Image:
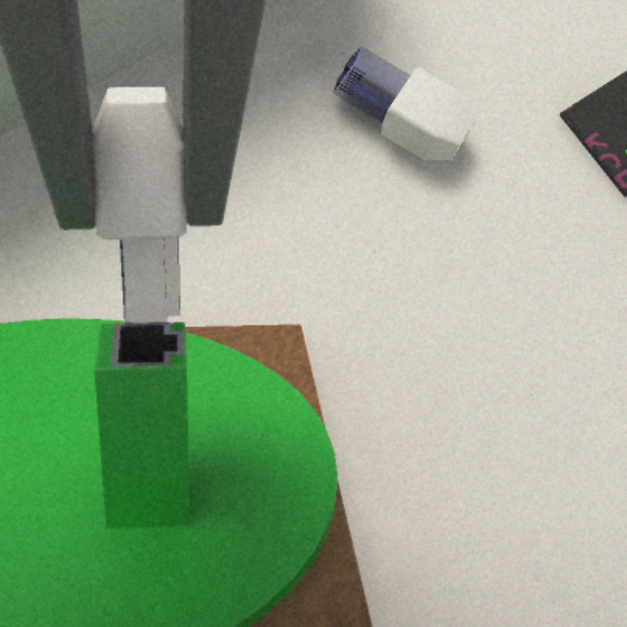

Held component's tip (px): [145, 311]
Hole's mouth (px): [141, 343]
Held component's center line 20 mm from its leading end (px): [140, 190]
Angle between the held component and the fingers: 38 deg
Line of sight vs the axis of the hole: 61 deg
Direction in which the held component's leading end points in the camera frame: [0.00, 0.87, 0.49]
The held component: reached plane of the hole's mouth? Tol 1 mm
No
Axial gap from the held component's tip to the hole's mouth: 6.3 mm
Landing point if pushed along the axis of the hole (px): [147, 345]
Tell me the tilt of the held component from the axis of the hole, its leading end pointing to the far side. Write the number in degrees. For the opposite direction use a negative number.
-2
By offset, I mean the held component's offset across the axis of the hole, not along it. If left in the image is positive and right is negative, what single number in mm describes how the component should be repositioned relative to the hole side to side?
+0.9 mm
